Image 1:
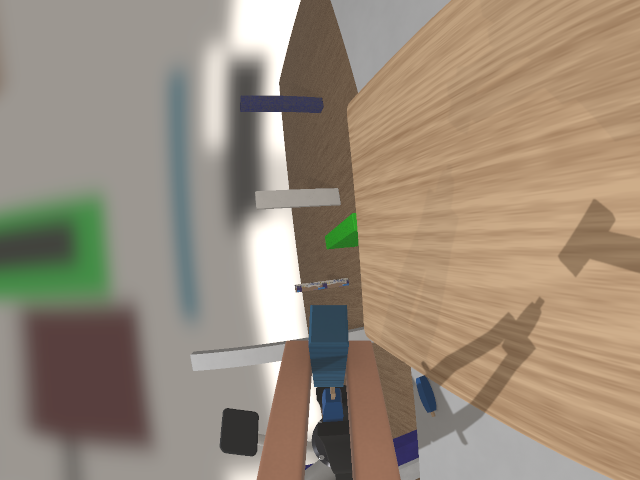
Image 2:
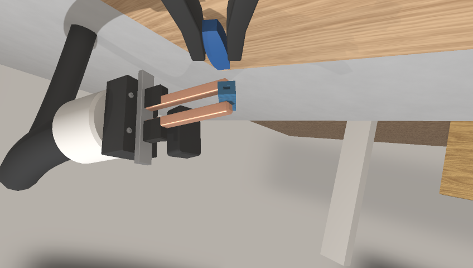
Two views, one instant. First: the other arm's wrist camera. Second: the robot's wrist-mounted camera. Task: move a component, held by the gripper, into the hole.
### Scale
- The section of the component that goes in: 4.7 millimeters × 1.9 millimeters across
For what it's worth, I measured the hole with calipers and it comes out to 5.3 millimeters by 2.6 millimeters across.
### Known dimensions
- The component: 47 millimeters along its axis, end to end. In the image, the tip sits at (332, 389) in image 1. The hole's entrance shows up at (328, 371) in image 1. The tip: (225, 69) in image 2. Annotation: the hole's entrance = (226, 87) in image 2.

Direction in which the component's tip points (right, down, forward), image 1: [0.00, -0.83, -0.56]
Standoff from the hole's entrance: 2.49 cm
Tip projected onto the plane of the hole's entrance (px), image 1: (333, 371)
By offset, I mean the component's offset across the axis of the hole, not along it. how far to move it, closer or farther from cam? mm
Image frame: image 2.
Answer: closer, 2.0 mm
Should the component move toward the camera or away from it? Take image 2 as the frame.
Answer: toward
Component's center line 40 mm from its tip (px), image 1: (332, 418)
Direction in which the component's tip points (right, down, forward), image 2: [0.14, 0.26, 0.96]
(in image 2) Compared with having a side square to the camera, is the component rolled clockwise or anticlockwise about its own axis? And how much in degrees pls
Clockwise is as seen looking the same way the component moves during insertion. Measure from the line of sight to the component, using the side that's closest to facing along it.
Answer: Can't tell exactly from this view: probably between 29° clockwise and 13° anticlockwise. A closer look or another angle would help.
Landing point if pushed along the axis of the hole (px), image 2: (226, 85)
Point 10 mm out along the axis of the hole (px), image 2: (226, 81)
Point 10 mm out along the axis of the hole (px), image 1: (328, 379)
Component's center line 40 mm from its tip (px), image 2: (212, 33)
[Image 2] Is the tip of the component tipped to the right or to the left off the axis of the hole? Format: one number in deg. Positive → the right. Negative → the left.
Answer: 8
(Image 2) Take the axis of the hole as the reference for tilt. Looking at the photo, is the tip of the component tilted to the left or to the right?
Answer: To the right.
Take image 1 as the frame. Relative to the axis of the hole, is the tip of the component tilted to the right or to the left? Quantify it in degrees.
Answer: 0°
